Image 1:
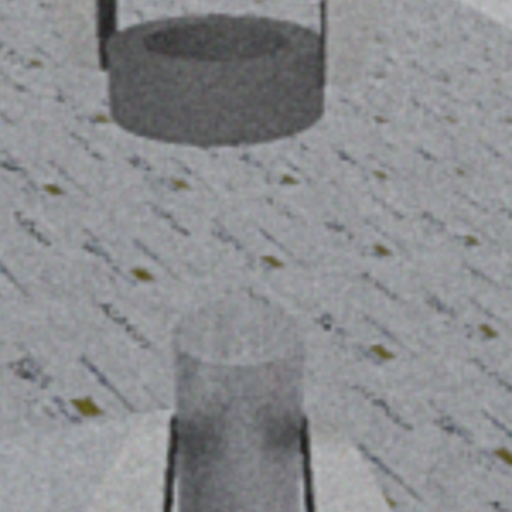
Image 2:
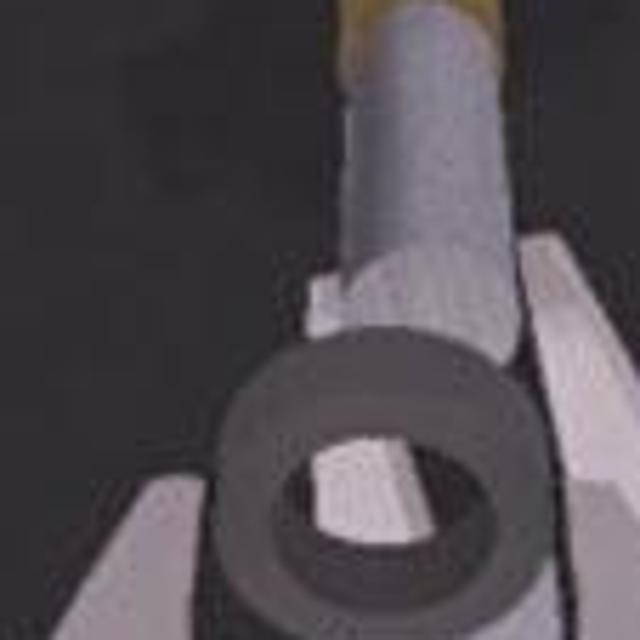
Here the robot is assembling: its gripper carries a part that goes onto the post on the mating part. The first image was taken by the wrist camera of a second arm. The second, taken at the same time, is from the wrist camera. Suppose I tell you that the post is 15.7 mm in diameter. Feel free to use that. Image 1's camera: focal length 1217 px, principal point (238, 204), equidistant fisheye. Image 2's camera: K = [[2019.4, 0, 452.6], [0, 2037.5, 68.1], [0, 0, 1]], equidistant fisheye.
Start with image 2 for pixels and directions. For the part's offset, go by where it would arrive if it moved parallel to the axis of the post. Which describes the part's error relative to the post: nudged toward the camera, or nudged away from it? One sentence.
It's nudged toward the camera.

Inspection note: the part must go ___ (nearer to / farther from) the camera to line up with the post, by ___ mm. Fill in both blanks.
Farther from, 5.0 mm

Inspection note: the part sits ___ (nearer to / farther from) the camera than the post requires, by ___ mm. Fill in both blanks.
Nearer to, 5.0 mm

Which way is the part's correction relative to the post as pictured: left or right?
Right

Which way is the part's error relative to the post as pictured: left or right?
Left

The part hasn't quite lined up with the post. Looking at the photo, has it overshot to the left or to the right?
It has overshot to the left.
